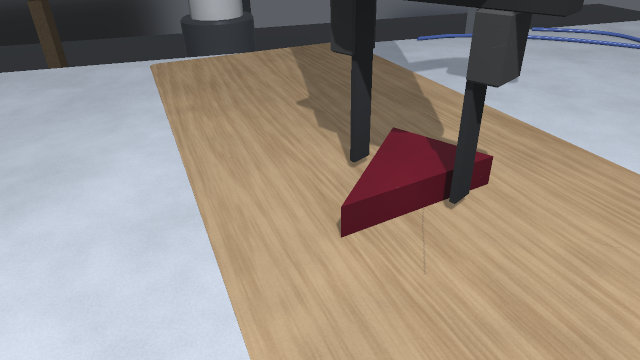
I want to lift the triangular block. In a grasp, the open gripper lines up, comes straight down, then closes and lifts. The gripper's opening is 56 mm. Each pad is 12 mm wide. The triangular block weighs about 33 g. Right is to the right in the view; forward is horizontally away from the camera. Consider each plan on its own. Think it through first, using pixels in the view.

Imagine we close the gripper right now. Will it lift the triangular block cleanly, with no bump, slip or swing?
Open fingertips: [362, 159] and [455, 197]
Their height above the table: 5 mm
Way in: clear.
The fingers overlap it by 11 mm from their tips.
Width at the pads: 42 mm
Once gripped, the pads press on it about 20° from head-on.
Weight: about 33 g
Center of mass: [410, 173], 1 mm horizontally from the middle of where it's gripped
The pads can hold that.
Answer: Yes.

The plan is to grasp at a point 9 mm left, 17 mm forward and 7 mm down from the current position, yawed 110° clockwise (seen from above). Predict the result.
Open fingertips: [335, 185] and [424, 162]
Their height above the table: -2 mm
Way in: a finger hits the table at [329, 178].
Answer: A finger hits the table on the way in.

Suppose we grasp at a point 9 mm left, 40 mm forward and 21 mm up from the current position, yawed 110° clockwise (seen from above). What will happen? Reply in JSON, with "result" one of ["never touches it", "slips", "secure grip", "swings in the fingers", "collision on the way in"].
Open fingertips: [333, 118] and [420, 100]
Their height above the table: 26 mm
Way in: clear.
Between the pads: nothing. They close 10 mm short of it.
Answer: {"result": "never touches it"}

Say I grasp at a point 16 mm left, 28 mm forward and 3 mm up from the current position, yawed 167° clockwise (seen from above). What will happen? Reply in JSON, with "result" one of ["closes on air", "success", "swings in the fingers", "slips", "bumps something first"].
Open fingertips: [324, 137] and [416, 159]
Their height above the table: 7 mm
Way in: a finger hits the triangular block at [415, 150].
Answer: {"result": "bumps something first"}

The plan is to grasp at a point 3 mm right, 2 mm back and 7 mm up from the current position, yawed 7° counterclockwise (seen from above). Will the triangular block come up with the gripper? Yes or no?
Open fingertips: [364, 152] and [468, 183]
Their height above the table: 12 mm
Way in: clear.
The fingers overlap it by 4 mm from their tips.
Width at the pads: 42 mm
Once gripped, the pads press on it about 20° from head-on.
Weight: about 33 g
Center of mass: [410, 173], 0 mm horizontally from the middle of where it's gripped
The pads can hold that.
Answer: Yes

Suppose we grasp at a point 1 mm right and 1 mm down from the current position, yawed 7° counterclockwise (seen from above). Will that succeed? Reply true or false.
Open fingertips: [360, 163] and [461, 196]
Their height above the table: 4 mm
Way in: clear.
The fingers overlap it by 12 mm from their tips.
Width at the pads: 42 mm
Once gripped, the pads press on it about 20° from head-on.
Weight: about 33 g
Center of mass: [410, 173], 0 mm horizontally from the middle of where it's gripped
The pads can hold that.
Answer: true

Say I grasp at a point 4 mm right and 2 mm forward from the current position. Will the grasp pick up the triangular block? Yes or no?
Open fingertips: [370, 158] and [464, 195]
Their height above the table: 4 mm
Way in: clear.
The fingers overlap it by 11 mm from their tips.
Width at the pads: 44 mm
Once gripped, the pads press on it about 20° from head-on.
Weight: about 33 g
Center of mass: [410, 173], 4 mm horizontally from the middle of where it's gripped
The pads can hold that.
Answer: Yes
